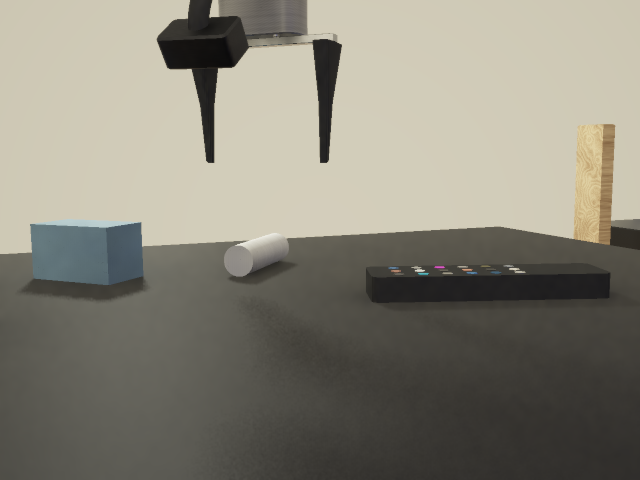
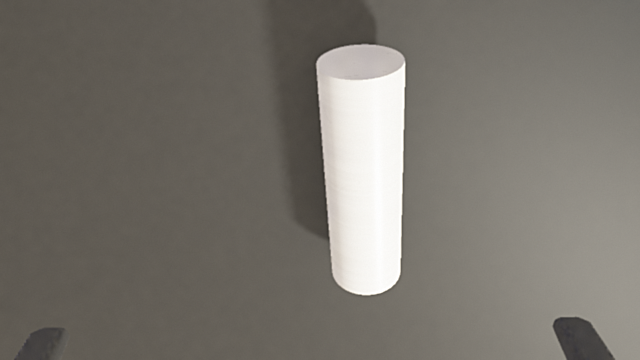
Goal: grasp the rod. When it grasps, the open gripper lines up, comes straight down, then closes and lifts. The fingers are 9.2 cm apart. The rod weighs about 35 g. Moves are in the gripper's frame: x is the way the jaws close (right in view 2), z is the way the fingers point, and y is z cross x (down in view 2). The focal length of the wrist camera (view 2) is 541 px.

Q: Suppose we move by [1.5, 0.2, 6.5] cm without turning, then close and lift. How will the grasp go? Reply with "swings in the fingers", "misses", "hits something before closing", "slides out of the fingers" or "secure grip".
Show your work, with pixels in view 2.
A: Open fingertips: [204, 155] and [520, 150]
Their height above the table: 2.3 cm
Way in: clear.
The fingers overlap it by 0.2 cm from their tips.
They meet a corner or a slope.
That's too steep for friction to hold.
Answer: slides out of the fingers
